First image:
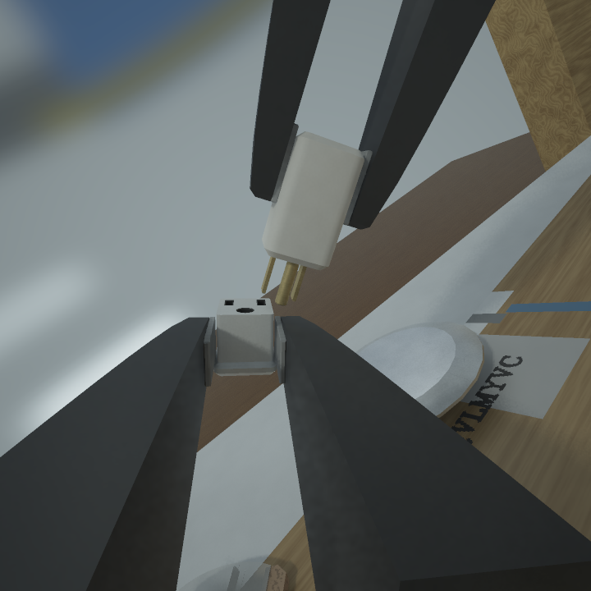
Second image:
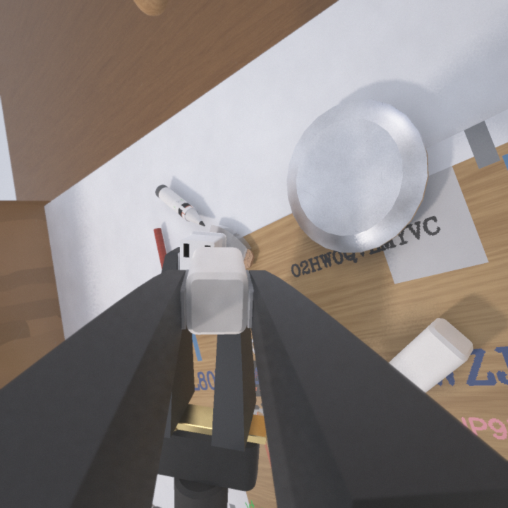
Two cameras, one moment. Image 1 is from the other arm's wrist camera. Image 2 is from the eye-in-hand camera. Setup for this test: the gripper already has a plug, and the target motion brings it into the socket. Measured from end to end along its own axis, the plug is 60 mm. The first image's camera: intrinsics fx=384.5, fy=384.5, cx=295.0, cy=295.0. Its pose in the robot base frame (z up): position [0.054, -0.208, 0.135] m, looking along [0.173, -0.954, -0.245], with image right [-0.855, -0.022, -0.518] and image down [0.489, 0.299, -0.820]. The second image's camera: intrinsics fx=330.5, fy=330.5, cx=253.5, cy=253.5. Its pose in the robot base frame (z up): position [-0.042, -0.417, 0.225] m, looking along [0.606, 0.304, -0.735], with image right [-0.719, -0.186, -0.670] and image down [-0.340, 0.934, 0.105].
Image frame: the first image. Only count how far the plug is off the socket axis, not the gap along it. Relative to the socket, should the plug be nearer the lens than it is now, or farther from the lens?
Nearer
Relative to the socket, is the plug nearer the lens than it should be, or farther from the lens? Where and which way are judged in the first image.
Farther
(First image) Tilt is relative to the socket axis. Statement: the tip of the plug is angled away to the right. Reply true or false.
false
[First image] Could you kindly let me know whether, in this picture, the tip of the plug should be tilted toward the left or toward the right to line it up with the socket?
The tip should be tilted toward the right.
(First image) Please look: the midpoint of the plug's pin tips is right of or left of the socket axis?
right
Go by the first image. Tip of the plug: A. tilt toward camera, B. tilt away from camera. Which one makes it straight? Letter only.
A
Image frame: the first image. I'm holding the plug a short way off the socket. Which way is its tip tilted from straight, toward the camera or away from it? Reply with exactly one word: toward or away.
away
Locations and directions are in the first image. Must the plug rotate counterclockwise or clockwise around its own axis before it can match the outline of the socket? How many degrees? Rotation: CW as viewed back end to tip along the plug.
clockwise, 0.5 deg
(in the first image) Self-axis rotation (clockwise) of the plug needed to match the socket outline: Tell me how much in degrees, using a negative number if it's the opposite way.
0.5
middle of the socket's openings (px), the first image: (245, 305)
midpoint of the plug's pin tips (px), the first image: (279, 299)
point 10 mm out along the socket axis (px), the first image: (245, 280)
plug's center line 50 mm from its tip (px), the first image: (318, 172)
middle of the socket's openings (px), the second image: (196, 259)
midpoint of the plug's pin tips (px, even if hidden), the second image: (217, 261)
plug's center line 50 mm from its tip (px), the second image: (217, 296)
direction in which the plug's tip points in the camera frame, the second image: [-0.10, -0.28, 0.96]
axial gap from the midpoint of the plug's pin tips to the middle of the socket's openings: 2.4 mm
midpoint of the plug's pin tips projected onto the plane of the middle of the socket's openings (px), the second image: (218, 260)
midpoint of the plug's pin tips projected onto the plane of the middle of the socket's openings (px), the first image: (279, 305)
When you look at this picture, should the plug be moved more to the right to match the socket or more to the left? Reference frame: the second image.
left
